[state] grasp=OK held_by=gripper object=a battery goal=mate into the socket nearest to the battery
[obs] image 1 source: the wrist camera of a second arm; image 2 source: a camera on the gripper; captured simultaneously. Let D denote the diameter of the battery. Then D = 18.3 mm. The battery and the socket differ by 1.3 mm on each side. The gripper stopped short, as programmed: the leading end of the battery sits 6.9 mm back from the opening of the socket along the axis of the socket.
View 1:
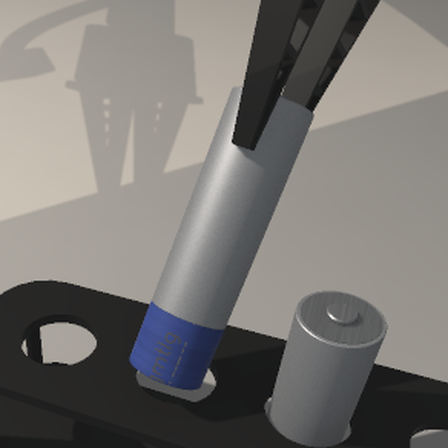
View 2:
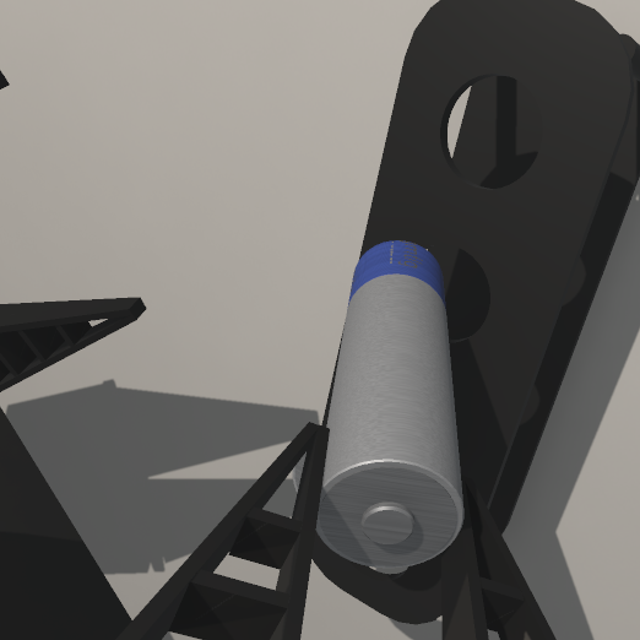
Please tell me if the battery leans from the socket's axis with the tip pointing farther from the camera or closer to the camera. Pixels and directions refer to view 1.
Closer

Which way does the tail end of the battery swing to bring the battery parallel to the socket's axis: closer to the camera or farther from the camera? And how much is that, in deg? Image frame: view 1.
Closer, 28°

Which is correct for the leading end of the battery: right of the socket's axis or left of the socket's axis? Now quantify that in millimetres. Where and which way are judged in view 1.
Left, 2.9 mm

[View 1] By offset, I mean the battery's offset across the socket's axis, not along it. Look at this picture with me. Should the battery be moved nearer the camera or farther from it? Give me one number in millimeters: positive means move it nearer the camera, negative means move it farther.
-7.1 mm

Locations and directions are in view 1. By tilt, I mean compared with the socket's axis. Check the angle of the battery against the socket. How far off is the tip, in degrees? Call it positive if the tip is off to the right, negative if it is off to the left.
-15°

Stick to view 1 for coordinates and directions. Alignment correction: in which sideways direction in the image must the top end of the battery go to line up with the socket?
Left
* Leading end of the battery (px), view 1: (164, 373)
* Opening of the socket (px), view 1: (176, 373)
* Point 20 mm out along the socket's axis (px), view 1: (183, 313)
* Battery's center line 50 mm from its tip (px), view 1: (245, 169)
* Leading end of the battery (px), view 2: (398, 281)
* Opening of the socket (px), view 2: (443, 294)
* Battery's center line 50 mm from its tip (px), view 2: (391, 439)
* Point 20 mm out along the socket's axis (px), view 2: (397, 312)
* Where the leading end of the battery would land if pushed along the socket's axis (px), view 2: (414, 277)
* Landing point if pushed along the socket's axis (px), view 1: (162, 392)
